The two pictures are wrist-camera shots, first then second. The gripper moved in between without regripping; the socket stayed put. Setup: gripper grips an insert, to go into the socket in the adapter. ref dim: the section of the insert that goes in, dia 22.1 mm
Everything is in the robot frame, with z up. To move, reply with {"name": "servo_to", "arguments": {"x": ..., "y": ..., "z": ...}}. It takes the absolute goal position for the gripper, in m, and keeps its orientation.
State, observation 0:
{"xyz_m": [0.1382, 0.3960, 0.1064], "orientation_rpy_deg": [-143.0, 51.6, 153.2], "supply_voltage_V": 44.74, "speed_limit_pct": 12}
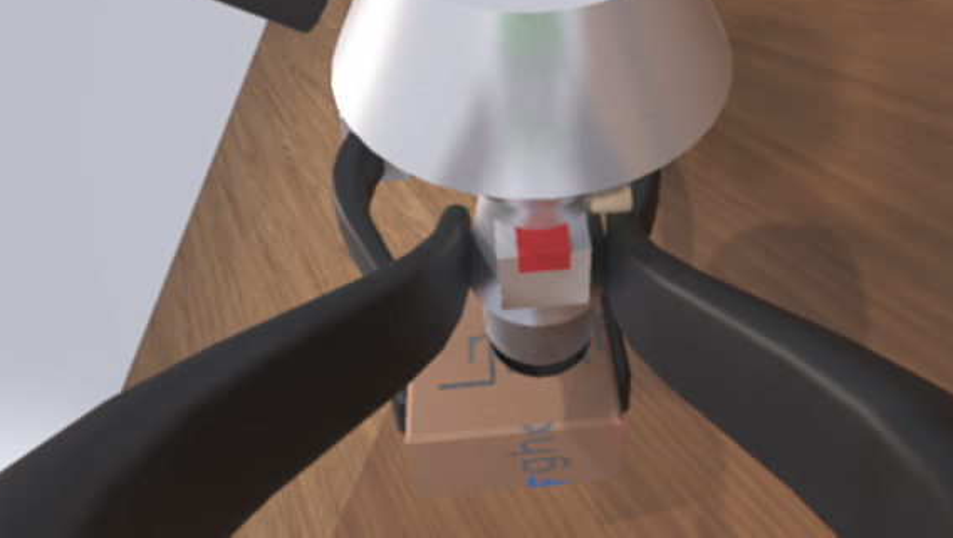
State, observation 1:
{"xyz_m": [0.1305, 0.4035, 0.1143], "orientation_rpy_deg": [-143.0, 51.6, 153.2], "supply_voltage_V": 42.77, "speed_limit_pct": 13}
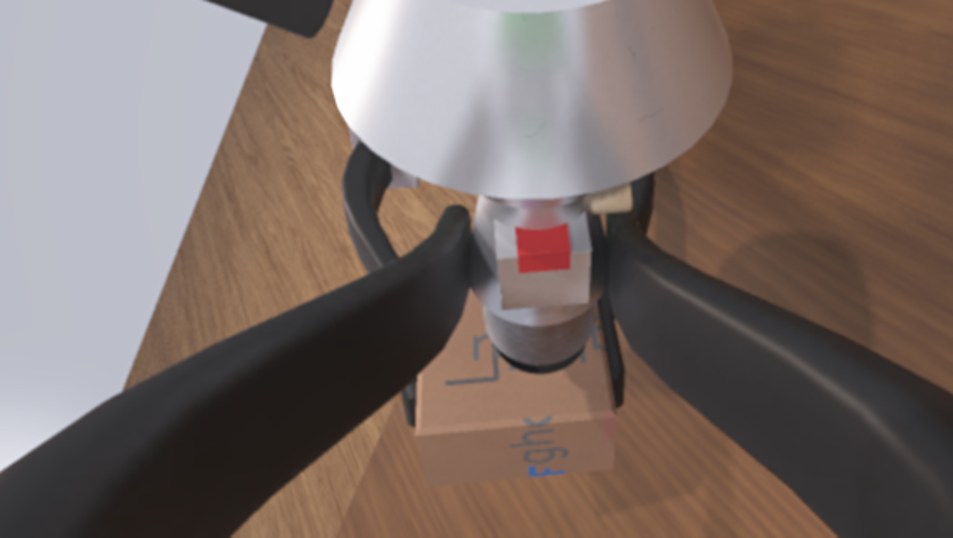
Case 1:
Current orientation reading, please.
[-143.0, 51.6, 153.2]
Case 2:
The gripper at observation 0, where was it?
[0.1382, 0.3960, 0.1064]
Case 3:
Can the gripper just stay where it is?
{"name": "servo_to", "arguments": {"x": 0.1305, "y": 0.4035, "z": 0.1143}}
